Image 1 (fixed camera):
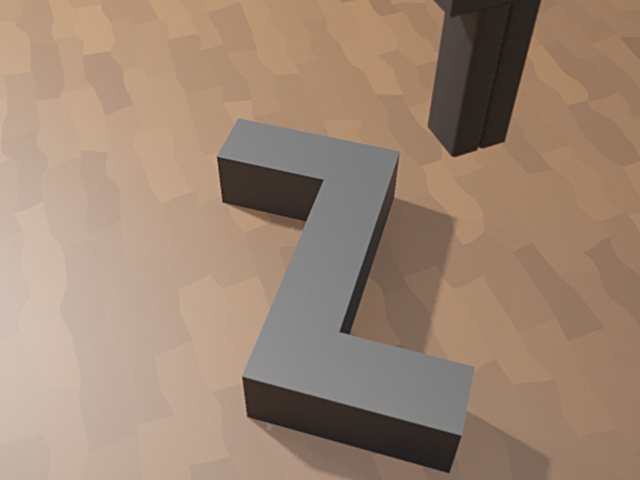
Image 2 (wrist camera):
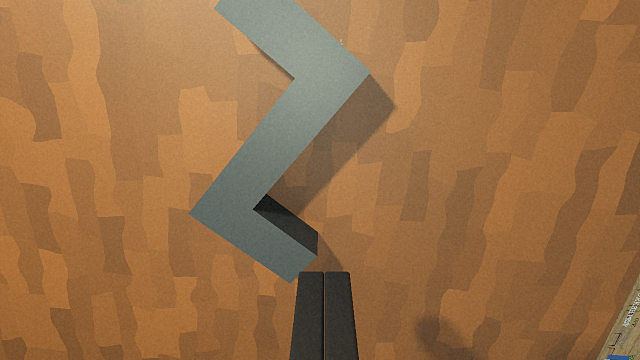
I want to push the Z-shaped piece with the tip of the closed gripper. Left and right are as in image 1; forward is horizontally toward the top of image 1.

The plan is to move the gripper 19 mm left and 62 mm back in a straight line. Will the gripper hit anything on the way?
No
